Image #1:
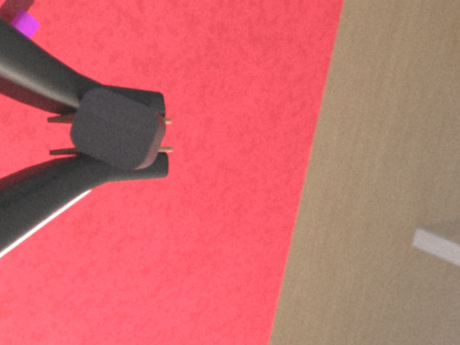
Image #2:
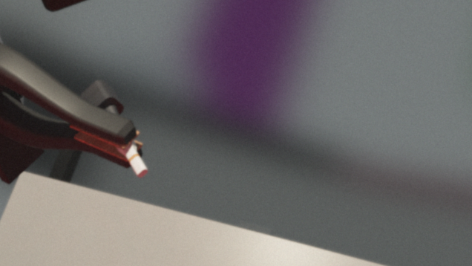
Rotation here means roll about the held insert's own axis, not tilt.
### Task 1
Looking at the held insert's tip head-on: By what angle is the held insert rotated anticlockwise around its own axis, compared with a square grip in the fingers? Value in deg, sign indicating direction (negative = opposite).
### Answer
26
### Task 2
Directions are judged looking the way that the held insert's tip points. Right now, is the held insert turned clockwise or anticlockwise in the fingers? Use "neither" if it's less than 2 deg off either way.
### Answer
clockwise
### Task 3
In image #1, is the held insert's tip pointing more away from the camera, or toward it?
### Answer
away
